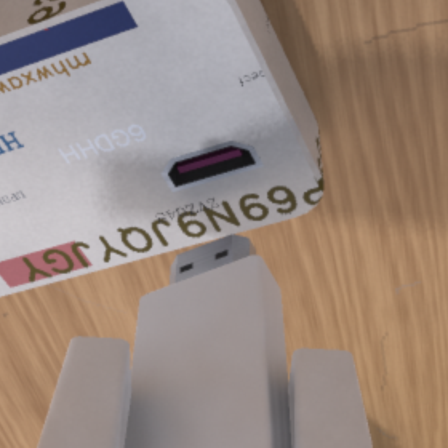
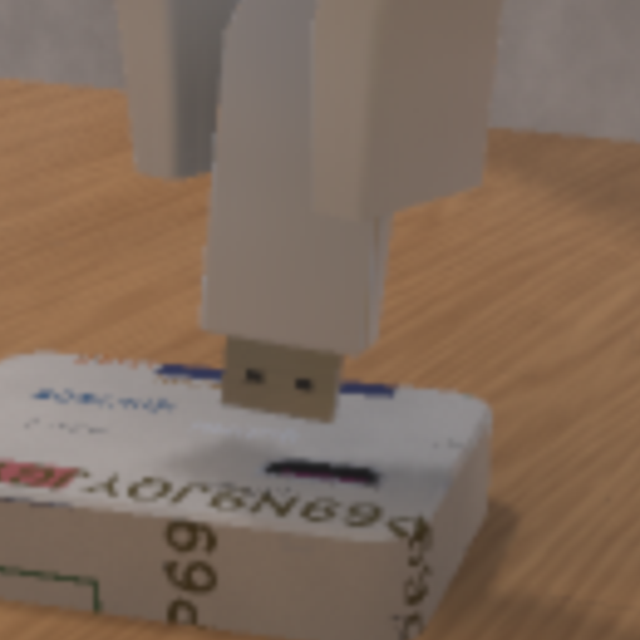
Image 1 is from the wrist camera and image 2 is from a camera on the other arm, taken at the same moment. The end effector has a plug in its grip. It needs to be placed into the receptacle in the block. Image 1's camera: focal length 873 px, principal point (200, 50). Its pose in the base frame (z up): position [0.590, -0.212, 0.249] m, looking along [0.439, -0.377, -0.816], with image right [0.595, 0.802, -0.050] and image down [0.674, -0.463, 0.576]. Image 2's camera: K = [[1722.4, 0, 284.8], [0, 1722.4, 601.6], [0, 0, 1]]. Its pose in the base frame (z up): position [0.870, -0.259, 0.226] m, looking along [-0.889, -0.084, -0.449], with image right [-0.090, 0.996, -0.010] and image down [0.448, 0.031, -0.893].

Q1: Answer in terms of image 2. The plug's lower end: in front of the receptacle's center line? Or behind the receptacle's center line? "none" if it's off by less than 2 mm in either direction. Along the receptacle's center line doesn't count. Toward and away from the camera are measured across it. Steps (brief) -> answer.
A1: Image 2: leading end at (280, 410), receptacle at (324, 471)
Image 1: leading end at (210, 253), receptacle at (209, 164)
Let g be the gap along the axis, d the offset away from image 2's camera, and s the offset to the right in image 2
s ≈ -5.4 mm
In image 2 it looks 7.4 mm out along the axis: 0.92 g + 0.38 d + 0.01 s = 7.4
In image 1 it looks 14.1 mm out along the axis: 0.68 g - 0.53 d - 0.51 s = 14.1
Solving: g = 11.1 mm, d = -7.2 mm
Answer: in front

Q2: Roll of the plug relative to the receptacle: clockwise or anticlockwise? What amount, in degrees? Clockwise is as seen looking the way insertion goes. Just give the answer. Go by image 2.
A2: 3° anticlockwise

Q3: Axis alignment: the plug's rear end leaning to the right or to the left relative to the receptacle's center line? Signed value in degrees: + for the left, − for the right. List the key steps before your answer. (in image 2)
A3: Leading end at (280, 410)
30 mm back along its center line: (307, 158)
If it were straight, that would be at (277, 161)
The difference has a component of 29.7 px to the right
At about 8.77 px/mm, that's 29.7 / 8.77 = 3.4 mm
Its rear end leans asin(3.4 / 30) = 7° that way, so its leading end points to the left
Answer: -7
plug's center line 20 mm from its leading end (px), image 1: (208, 347)
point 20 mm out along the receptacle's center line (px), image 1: (203, 258)
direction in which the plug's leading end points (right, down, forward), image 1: [0.02, -0.46, 0.89]
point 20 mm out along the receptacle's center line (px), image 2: (324, 320)
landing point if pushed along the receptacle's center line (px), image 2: (281, 494)
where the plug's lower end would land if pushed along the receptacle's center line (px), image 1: (213, 204)
